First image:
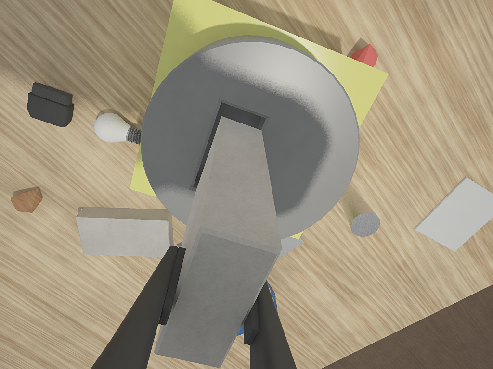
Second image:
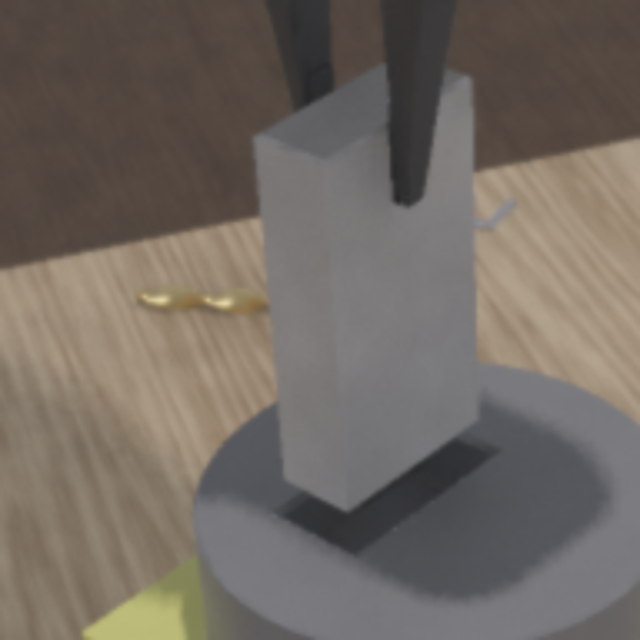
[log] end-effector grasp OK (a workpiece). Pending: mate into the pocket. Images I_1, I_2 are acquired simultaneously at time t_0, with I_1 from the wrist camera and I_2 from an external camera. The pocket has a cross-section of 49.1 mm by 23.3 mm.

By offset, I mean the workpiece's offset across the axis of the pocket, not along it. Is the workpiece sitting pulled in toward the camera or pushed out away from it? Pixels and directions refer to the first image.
Pushed out away from the camera, 1.4 mm.
